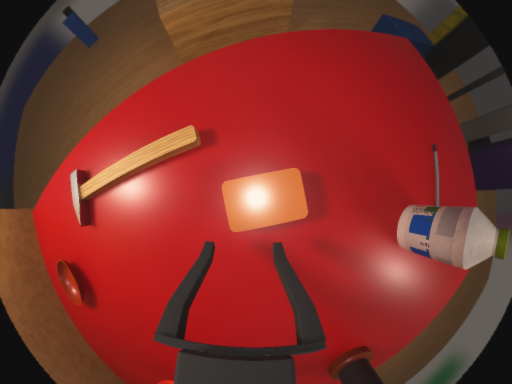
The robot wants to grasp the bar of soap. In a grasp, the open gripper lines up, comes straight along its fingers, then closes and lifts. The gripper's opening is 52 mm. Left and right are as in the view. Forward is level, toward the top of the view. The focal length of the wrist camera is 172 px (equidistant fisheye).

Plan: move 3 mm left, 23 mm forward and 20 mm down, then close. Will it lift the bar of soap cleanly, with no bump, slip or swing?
No
